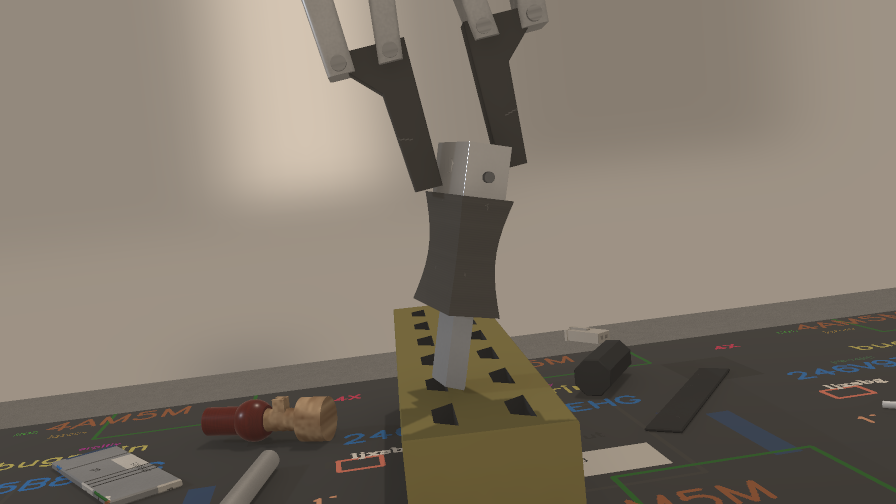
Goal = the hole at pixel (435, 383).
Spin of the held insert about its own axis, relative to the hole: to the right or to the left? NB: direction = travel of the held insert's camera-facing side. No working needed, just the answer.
Right
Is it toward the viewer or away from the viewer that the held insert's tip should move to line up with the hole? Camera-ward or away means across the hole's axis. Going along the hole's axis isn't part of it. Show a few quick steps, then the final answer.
Tip at [445, 382], hole at [435, 383]
Gap along the axis ≈ 2.2 mm
Pushed straight in, it lands at [446, 389]
Its miss has a component of 6.7 px toward the viewer
Scale that way ≈ 0.81 px/mm
Offset = 6.7 / 0.81 = 8.3 mm
So: Away
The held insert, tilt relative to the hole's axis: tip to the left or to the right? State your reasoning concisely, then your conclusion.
Tip at [445, 382]
50 mm back along its center line: [465, 216]
If it were straight, that would be at [428, 215]
The difference has a component of 36.3 px to the right
At about 3.4 px/mm, that's 36.3 / 3.4 = 10.7 mm
Its rear end leans asin(10.7 / 50) = 12° that way, so its tip points to the left
So: Left
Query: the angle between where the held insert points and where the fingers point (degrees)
21°
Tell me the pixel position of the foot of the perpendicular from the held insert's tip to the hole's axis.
[435, 376]
